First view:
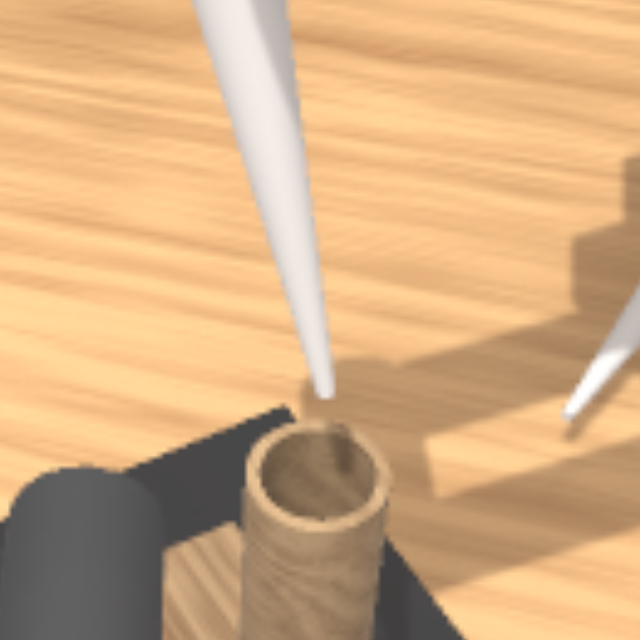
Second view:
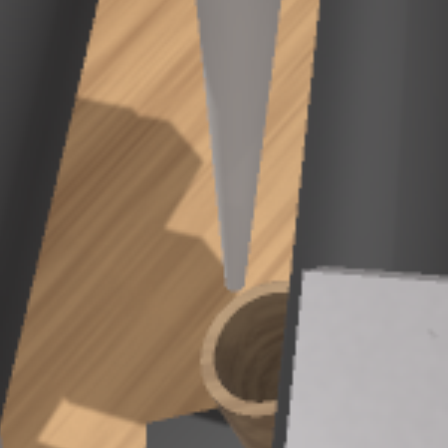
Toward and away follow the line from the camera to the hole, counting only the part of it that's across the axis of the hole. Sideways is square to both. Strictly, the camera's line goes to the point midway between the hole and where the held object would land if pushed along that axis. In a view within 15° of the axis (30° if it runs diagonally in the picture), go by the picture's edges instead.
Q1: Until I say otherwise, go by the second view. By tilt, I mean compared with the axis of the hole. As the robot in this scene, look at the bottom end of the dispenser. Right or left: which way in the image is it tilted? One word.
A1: left

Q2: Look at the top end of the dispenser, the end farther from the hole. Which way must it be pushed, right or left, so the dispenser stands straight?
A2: Left

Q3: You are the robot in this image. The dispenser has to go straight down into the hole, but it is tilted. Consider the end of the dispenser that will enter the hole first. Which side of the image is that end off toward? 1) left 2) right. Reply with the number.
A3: 1
